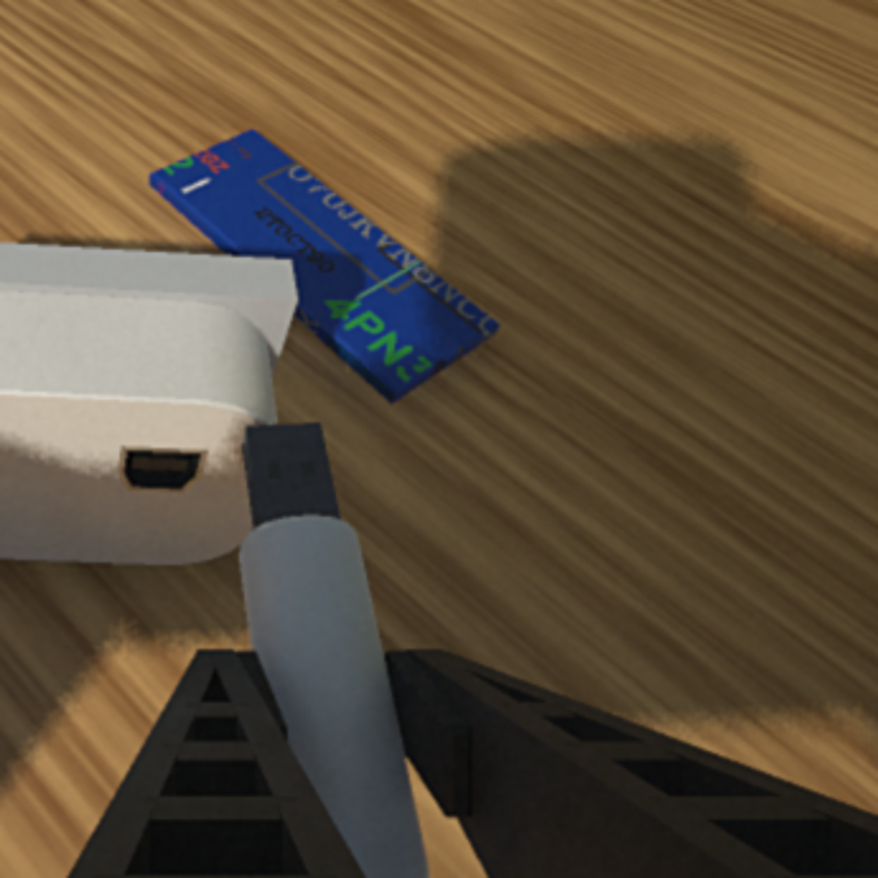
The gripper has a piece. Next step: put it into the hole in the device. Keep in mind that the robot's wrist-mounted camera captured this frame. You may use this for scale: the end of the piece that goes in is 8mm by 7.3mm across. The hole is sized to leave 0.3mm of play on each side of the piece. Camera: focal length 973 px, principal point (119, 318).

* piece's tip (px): (278, 440)
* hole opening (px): (160, 470)
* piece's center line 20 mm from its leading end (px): (309, 620)
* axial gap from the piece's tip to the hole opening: 2.3 mm
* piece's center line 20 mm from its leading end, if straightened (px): (301, 615)
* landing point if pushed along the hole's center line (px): (276, 423)
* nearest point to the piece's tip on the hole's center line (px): (160, 486)
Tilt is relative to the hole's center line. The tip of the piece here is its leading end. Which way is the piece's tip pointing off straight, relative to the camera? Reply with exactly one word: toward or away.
toward
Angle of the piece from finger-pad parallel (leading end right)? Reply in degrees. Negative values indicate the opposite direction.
-3
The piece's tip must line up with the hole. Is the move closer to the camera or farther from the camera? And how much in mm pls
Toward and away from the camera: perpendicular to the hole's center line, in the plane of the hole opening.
7.8 mm farther
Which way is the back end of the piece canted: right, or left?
It's canted right.
